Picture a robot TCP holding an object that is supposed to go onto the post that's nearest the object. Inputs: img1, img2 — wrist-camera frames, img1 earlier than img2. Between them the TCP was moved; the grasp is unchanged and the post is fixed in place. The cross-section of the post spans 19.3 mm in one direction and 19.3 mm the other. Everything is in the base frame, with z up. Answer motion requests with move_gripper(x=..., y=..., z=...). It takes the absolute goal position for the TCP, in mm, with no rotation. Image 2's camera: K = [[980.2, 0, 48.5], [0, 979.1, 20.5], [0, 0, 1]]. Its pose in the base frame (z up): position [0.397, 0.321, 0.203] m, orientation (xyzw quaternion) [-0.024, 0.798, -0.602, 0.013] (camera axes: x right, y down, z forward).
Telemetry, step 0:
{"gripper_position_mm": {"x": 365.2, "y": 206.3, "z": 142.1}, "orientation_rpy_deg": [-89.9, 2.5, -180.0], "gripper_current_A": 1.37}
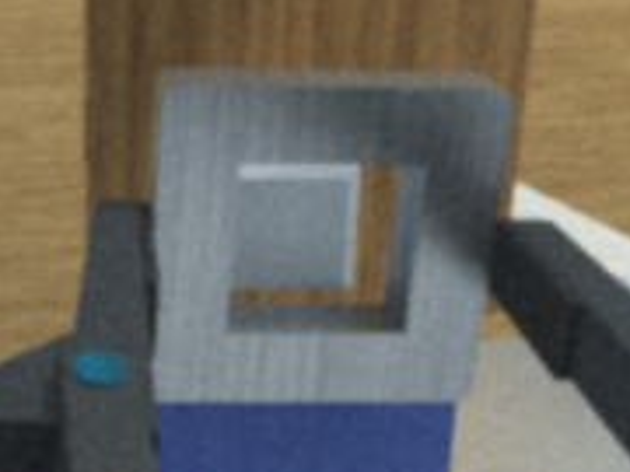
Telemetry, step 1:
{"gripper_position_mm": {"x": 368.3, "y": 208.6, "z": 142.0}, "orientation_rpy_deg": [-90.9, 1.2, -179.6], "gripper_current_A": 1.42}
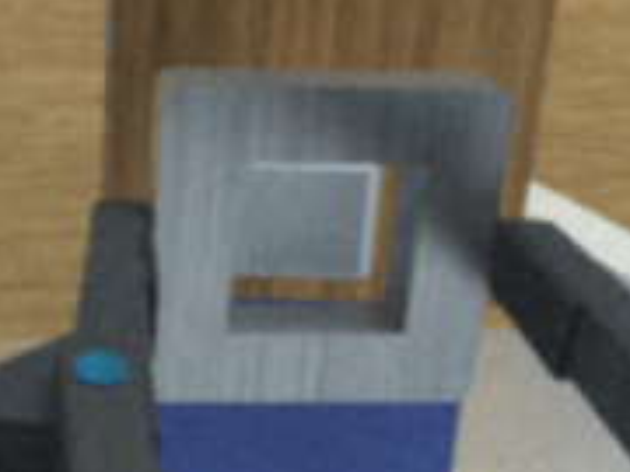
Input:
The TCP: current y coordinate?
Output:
208.6 mm
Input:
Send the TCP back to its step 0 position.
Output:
move_gripper(x=365.2, y=206.3, z=142.1)
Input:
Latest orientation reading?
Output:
[-90.9, 1.2, -179.6]
